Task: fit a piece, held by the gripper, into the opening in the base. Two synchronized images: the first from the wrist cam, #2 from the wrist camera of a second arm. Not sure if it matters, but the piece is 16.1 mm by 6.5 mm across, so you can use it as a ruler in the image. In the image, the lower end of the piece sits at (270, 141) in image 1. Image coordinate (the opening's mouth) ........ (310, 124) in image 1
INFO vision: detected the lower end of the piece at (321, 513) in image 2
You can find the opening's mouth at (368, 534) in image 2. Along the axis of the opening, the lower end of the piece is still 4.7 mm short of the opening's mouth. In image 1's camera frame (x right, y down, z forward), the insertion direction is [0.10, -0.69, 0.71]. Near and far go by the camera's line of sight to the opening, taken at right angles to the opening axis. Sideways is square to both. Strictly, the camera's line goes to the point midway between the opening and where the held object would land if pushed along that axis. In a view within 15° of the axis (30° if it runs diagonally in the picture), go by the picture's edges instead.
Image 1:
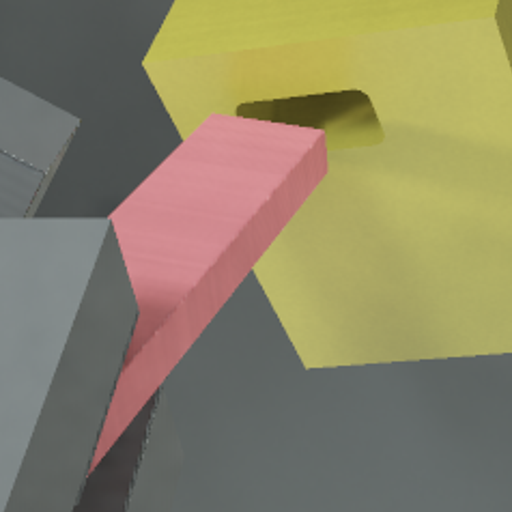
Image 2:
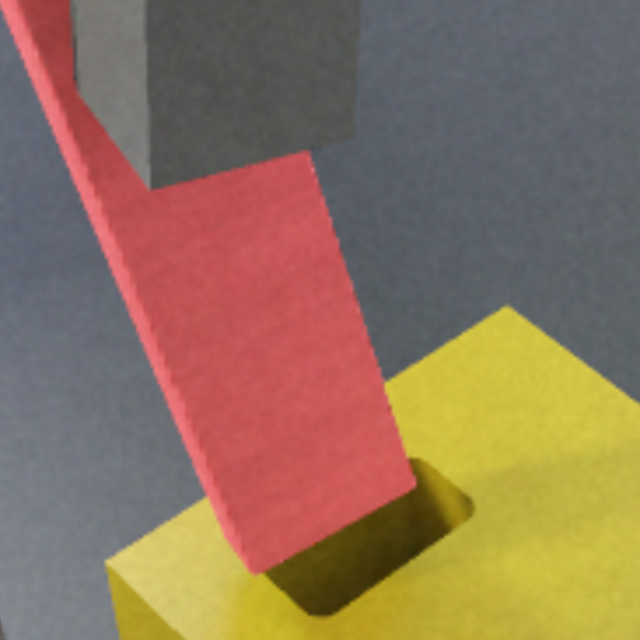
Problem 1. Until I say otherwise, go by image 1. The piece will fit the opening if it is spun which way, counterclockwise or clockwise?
counterclockwise
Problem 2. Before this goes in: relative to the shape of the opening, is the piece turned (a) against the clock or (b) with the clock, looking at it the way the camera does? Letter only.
b
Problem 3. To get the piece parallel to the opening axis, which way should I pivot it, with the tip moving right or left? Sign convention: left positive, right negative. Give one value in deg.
12
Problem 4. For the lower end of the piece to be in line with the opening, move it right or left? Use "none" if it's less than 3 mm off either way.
Right
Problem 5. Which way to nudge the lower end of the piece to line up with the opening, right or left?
Right
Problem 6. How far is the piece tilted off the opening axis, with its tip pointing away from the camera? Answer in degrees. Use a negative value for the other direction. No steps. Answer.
7
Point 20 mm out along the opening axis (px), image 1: (272, 227)
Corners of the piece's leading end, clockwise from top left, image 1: (214, 114), (323, 131), (326, 168), (219, 151)
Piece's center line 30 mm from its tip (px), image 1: (159, 266)
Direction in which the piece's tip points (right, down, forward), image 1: [0.24, -0.53, 0.82]
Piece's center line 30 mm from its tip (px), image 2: (220, 240)
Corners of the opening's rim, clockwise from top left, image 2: (248, 560), (413, 450), (484, 509), (319, 625)
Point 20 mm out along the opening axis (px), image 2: (361, 377)
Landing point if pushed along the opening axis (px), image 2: (324, 548)
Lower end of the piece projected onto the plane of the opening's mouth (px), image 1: (279, 119)
